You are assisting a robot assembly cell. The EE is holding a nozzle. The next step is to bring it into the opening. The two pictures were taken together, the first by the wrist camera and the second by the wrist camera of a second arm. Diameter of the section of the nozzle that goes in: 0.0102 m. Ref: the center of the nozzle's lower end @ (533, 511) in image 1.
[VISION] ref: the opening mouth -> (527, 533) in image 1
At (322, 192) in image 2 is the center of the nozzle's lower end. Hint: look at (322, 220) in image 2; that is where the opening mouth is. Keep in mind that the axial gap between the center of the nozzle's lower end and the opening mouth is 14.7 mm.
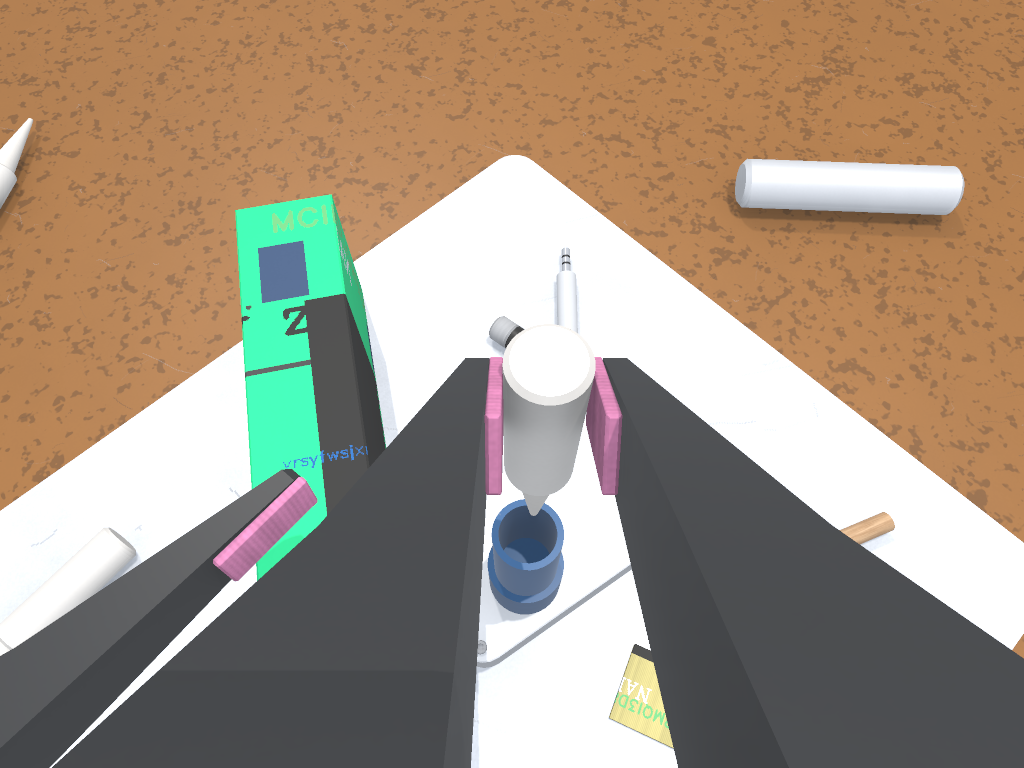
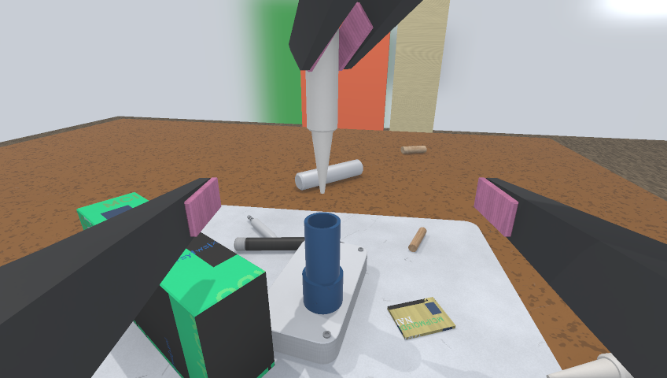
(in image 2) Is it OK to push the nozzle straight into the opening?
Yes. It's lined up and straight, so push it straight in.
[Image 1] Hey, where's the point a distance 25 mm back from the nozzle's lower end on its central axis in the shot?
(537, 475)
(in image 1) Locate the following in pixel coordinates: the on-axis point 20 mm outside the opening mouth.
(529, 510)
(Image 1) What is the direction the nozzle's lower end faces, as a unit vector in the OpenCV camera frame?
[0.00, 0.46, 0.89]
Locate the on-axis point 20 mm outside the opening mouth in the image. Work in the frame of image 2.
(322, 184)
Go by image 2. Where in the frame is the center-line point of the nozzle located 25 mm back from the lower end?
(322, 143)
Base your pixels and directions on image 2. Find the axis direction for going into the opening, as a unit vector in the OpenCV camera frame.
[-0.01, 0.92, 0.39]
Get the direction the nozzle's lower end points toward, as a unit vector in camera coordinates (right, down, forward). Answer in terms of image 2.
[-0.01, 0.92, 0.39]
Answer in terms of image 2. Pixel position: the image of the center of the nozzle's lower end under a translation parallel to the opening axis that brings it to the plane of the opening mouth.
(322, 219)
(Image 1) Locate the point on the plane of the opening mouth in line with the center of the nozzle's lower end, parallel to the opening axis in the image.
(532, 528)
